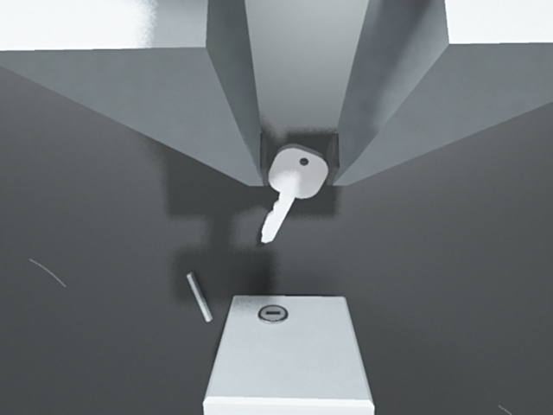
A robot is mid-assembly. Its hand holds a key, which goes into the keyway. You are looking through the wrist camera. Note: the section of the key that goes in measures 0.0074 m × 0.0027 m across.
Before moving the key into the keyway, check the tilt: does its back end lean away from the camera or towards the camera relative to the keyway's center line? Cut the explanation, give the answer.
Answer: Towards
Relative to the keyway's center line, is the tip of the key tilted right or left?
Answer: Left
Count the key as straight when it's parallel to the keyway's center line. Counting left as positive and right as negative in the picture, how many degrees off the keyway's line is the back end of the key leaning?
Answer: -20°
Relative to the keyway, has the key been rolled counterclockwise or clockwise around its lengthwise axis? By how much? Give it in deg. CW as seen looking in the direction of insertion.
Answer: Hard to tell from this view: somewhere between 8° clockwise and 23° counterclockwise. I'd look again from closer, or from another side.
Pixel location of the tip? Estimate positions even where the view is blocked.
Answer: (263, 240)
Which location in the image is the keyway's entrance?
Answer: (273, 313)
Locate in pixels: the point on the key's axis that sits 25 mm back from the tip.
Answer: (280, 205)
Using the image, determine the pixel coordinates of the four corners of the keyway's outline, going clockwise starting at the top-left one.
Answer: (266, 311), (280, 311), (280, 314), (265, 314)
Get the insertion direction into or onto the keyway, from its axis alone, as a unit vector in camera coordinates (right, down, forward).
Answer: [0.01, 0.95, 0.30]
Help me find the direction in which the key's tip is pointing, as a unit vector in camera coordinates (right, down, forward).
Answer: [-0.35, 0.70, 0.62]
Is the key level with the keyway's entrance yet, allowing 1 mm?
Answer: No
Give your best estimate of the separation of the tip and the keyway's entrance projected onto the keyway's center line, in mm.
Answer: 45.3
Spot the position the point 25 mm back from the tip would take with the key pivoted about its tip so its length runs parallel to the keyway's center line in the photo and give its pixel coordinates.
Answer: (262, 193)
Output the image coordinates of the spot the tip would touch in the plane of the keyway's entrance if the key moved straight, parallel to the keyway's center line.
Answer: (265, 315)
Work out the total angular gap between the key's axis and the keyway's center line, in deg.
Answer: 31
